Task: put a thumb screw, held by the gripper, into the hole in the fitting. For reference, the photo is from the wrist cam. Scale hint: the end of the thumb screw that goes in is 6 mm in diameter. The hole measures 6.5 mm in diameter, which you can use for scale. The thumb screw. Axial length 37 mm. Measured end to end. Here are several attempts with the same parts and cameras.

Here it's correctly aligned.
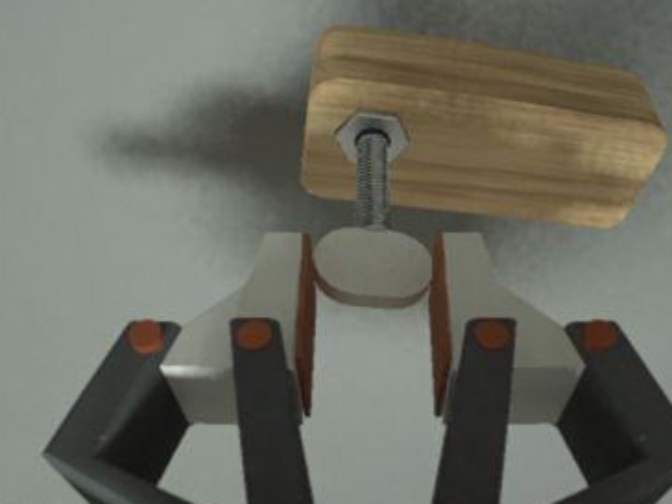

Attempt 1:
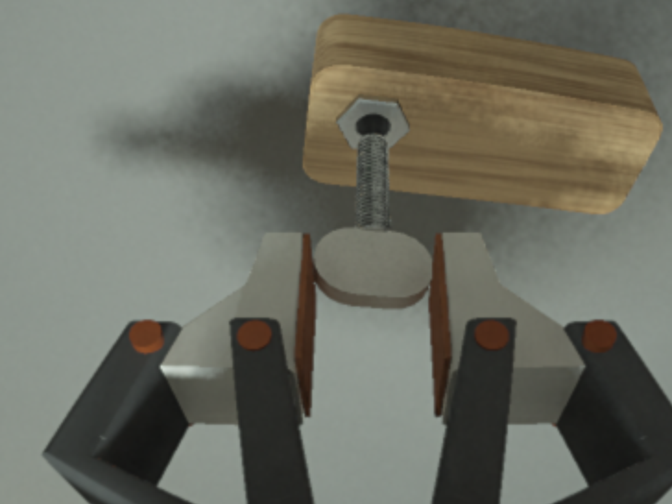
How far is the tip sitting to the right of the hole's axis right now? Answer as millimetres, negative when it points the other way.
0
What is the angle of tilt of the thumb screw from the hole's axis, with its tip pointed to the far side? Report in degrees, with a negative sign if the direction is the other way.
0
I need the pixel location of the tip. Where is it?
[372, 144]
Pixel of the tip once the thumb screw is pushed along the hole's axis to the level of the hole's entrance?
[372, 127]
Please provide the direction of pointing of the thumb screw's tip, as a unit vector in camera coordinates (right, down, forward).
[0.00, -0.79, 0.62]
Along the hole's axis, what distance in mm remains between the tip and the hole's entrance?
5 mm

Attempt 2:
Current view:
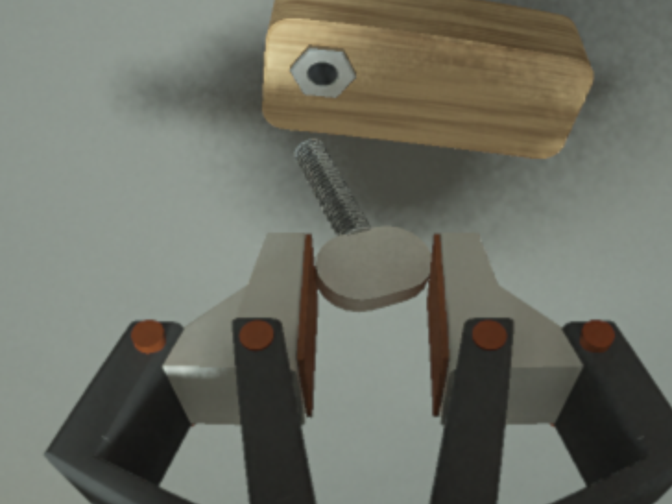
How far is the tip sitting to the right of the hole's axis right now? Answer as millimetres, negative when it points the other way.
-1
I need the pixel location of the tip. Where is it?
[308, 150]
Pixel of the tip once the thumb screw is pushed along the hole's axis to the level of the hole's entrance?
[317, 65]
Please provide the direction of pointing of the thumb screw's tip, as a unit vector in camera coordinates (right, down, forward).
[-0.40, -0.74, 0.54]
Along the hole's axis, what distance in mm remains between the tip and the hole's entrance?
27 mm

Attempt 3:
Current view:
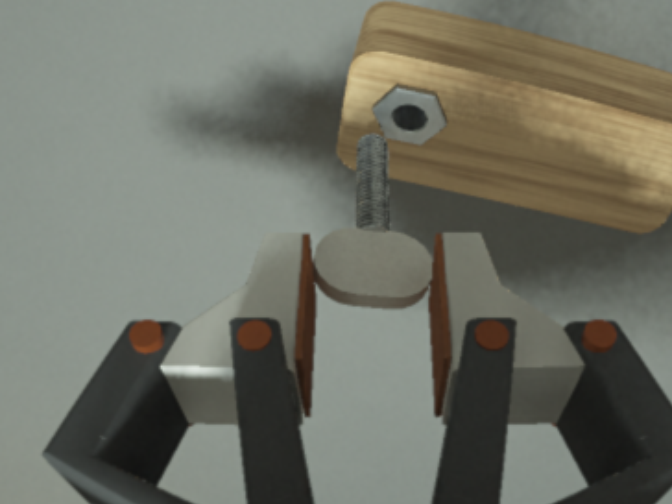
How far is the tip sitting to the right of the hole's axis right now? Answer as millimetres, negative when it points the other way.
-6
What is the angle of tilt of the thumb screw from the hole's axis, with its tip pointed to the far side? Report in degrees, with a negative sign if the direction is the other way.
1
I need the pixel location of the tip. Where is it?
[372, 144]
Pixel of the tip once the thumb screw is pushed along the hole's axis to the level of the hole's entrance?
[375, 130]
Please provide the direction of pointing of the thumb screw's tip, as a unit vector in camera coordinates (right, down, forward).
[0.00, -0.79, 0.62]
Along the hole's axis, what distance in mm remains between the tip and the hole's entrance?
4 mm
